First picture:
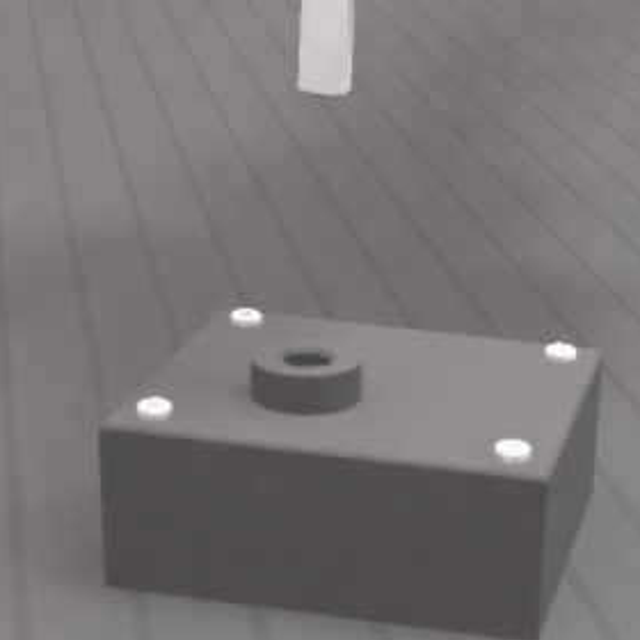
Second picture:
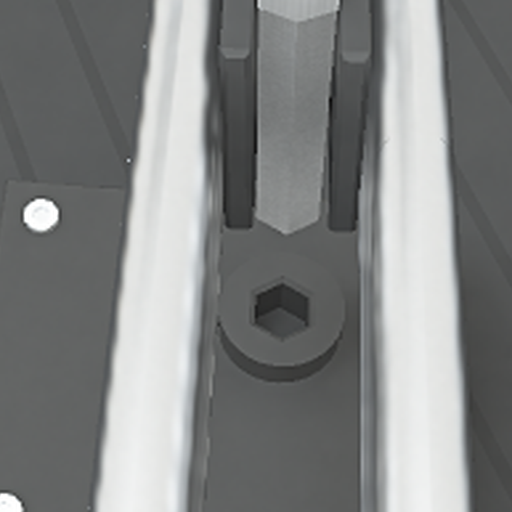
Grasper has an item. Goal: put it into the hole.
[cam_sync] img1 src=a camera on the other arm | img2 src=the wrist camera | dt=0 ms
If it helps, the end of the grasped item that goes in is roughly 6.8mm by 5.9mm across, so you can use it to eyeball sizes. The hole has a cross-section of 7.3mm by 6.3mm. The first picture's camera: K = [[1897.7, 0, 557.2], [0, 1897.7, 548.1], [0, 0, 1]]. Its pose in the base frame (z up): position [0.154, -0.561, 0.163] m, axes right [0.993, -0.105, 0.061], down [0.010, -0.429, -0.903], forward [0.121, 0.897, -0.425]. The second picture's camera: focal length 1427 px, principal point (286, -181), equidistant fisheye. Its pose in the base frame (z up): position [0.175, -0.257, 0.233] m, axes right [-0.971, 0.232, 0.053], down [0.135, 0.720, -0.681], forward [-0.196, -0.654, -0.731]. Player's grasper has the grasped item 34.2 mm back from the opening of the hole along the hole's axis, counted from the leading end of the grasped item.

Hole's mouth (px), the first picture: (306, 356)
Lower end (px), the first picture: (324, 92)
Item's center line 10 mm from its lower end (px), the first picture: (327, 11)
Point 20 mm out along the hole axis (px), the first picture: (307, 208)
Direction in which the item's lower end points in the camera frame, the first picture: [-0.09, 0.90, 0.43]
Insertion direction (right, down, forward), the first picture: [-0.06, 0.90, 0.42]
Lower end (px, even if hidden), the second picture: (288, 205)
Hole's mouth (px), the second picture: (282, 308)
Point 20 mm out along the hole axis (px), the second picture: (291, 234)
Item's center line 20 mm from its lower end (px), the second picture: (293, 96)
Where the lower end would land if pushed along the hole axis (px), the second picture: (272, 338)
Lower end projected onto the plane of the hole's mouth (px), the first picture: (322, 348)
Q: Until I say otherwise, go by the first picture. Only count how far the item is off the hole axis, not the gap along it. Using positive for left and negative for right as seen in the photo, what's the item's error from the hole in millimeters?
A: -2.1 mm
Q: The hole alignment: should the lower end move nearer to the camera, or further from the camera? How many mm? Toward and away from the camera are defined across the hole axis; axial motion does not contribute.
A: Nearer, 3.6 mm
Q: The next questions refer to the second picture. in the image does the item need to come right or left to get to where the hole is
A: right
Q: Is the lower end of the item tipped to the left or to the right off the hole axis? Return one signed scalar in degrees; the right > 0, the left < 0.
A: 2
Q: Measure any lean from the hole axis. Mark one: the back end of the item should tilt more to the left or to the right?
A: right
